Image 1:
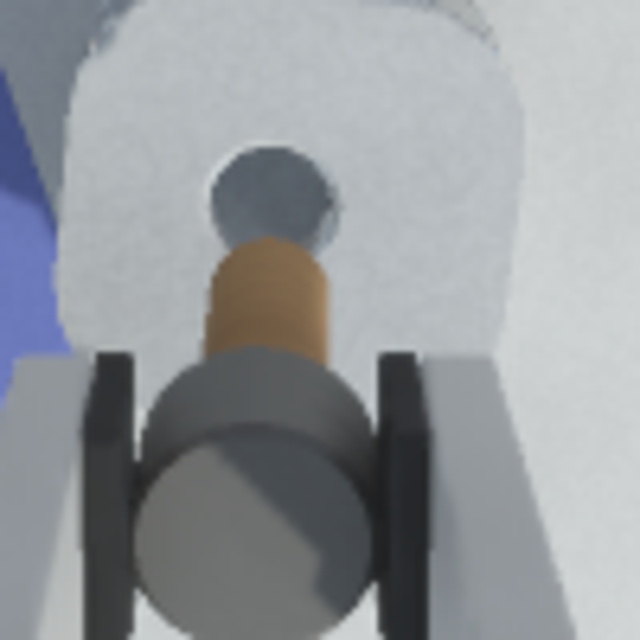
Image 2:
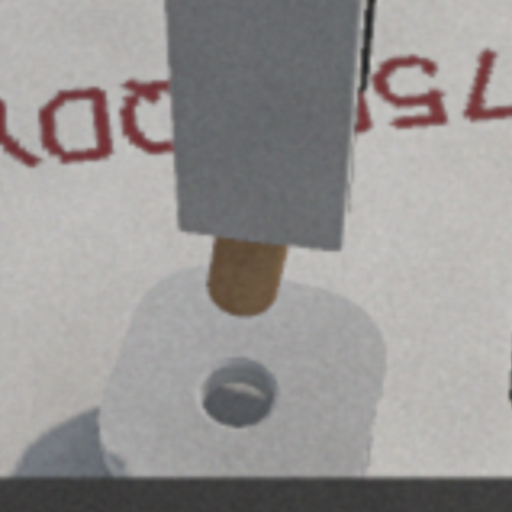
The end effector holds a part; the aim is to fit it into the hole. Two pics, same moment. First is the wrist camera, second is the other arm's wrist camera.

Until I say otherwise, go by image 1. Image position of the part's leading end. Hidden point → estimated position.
(269, 295)

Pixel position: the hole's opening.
(270, 207)

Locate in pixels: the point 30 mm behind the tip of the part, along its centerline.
(254, 521)

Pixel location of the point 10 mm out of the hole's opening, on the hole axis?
(270, 247)

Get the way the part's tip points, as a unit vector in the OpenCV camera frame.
[0.03, -0.37, 0.93]

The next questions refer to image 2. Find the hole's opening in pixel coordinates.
(237, 392)

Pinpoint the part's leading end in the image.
(242, 286)

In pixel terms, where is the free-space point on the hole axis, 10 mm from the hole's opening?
(239, 342)

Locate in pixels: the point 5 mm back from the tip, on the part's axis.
(248, 258)

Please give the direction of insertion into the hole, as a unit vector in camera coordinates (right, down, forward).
[0.02, 0.61, 0.79]

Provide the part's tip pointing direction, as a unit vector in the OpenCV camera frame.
[-0.07, 0.58, 0.81]

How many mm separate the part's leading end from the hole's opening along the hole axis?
20.1 mm

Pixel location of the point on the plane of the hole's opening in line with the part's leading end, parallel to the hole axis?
(238, 393)

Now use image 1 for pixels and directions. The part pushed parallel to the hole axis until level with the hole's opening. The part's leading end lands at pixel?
(270, 209)

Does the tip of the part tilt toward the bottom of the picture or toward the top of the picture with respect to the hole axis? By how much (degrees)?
Up, 5 degrees

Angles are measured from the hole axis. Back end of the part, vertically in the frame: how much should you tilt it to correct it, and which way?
5°, up

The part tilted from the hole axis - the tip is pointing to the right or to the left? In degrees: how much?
Right, 1 degree

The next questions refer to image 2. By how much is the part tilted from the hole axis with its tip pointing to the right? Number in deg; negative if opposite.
-5

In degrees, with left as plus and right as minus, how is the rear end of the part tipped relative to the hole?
-5°
